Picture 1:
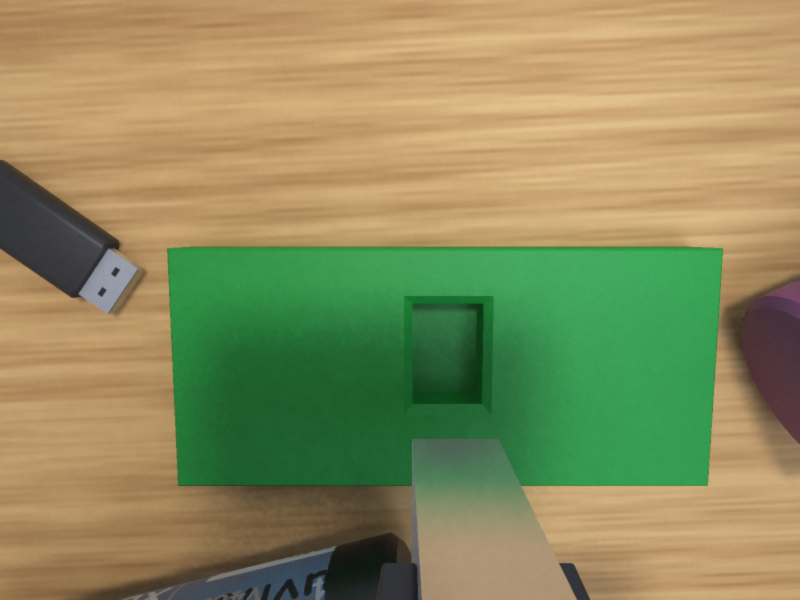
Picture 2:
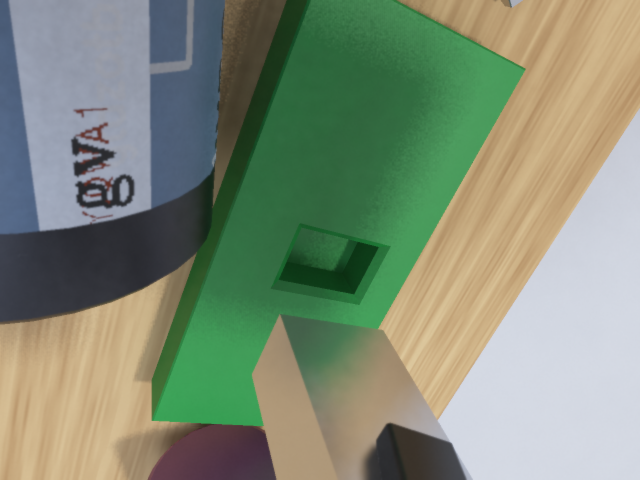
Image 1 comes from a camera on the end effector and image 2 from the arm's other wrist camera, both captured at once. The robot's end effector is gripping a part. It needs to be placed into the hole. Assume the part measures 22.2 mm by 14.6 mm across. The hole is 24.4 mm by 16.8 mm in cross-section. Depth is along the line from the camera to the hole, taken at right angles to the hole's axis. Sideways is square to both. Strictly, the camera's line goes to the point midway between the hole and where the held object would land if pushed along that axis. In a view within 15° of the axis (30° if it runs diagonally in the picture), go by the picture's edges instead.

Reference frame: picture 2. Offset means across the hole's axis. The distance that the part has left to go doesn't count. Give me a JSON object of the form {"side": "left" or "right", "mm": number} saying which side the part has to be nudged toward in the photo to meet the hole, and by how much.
{"side": "right", "mm": 10.9}
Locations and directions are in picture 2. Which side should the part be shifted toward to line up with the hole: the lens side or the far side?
the far side
